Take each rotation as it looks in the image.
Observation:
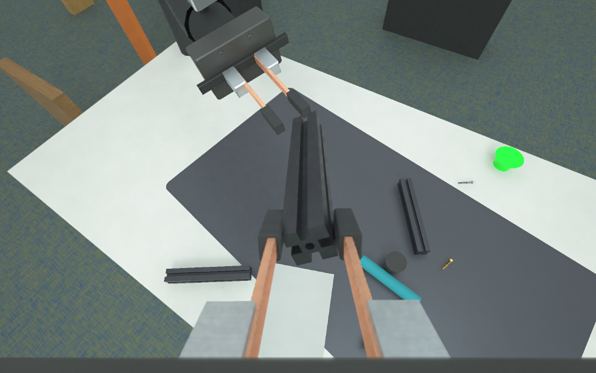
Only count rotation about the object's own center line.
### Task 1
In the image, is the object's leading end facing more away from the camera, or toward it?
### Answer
Away
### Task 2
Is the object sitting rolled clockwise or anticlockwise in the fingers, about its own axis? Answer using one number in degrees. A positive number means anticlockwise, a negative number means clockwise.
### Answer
19
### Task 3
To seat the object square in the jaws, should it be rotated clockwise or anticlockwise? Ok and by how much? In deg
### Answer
Clockwise, 19°
